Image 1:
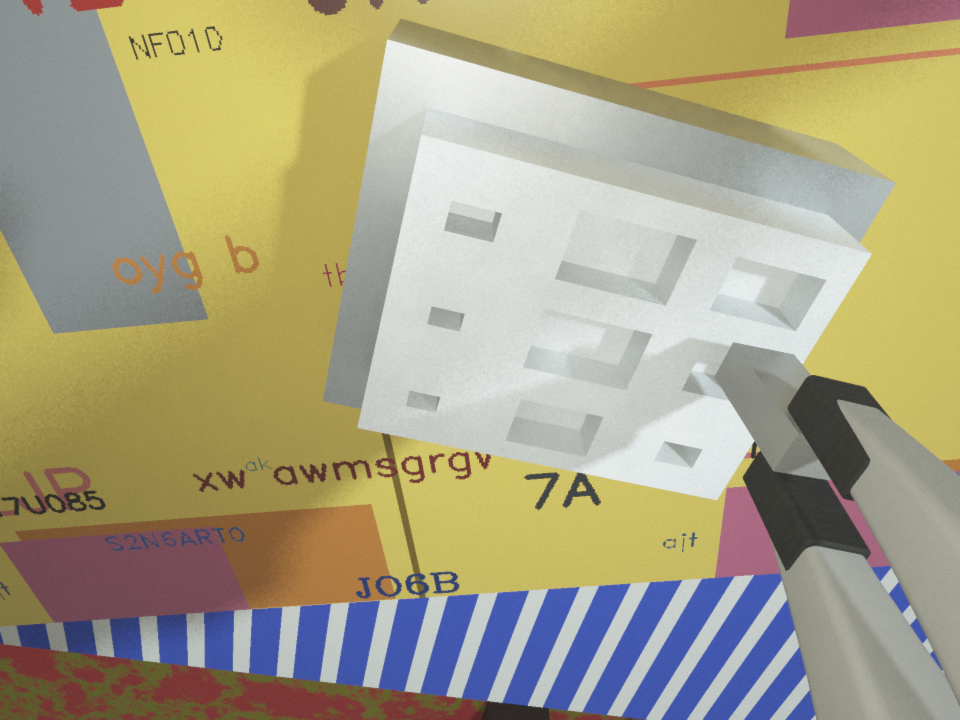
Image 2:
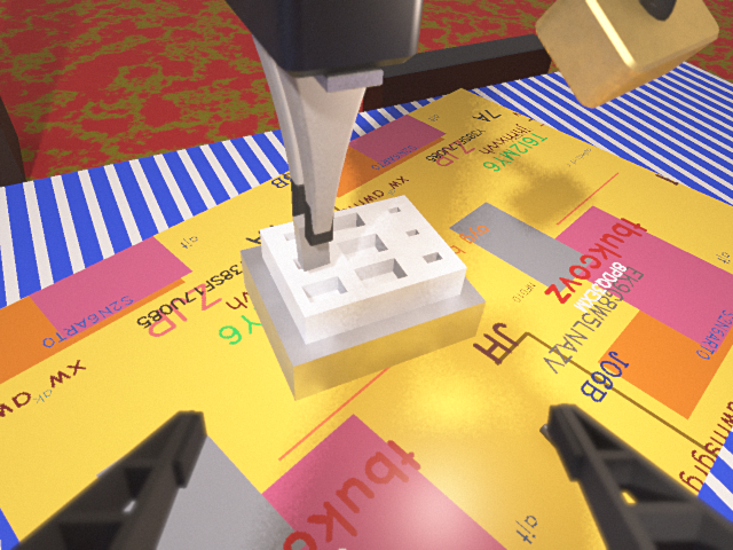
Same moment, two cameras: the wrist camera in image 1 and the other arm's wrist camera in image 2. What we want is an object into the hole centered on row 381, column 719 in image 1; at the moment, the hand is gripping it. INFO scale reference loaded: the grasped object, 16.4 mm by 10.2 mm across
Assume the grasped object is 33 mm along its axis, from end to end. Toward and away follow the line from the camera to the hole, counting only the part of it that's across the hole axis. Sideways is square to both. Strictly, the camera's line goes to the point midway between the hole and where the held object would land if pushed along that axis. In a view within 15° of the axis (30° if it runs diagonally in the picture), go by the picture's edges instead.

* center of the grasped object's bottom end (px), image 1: (753, 365)
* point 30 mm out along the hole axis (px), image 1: (758, 458)
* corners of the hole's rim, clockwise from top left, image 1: (698, 358), (758, 371), (739, 403), (681, 390)
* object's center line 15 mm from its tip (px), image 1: (781, 403)
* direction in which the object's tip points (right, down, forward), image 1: [-0.07, -0.55, 0.83]
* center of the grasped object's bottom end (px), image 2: (314, 262)
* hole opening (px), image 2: (308, 261)
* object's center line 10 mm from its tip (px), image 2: (312, 249)
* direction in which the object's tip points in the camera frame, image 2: [0.00, 0.69, 0.72]
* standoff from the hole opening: 0.90 cm
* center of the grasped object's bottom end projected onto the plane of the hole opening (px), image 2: (314, 273)
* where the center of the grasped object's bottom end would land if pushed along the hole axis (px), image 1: (741, 345)
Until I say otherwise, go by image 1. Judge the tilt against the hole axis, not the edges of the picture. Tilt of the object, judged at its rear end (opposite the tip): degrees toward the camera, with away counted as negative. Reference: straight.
-2.5°
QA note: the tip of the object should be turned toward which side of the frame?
Right
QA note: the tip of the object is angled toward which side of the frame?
Left
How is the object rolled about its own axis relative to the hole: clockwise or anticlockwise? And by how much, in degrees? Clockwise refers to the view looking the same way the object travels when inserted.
0.0°
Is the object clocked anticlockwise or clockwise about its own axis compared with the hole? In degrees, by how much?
0.0°
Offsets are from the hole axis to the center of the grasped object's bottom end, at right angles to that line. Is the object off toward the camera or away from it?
toward
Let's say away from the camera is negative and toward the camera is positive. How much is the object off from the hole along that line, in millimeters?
+7.1 mm
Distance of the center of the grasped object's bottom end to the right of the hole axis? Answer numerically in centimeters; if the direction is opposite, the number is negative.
0.90
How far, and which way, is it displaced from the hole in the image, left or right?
9.0 mm right
